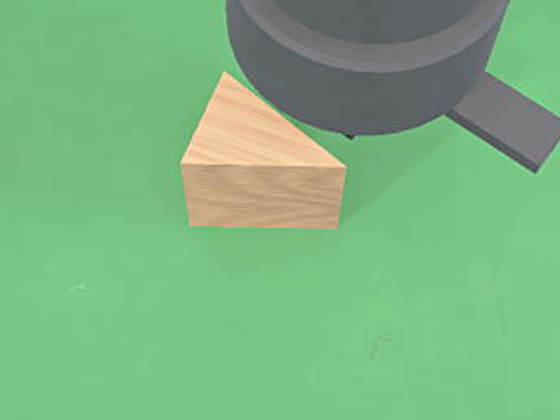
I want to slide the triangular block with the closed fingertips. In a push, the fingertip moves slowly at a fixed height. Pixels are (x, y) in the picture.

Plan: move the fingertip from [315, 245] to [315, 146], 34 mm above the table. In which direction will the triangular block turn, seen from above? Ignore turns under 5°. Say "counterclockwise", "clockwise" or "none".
counterclockwise
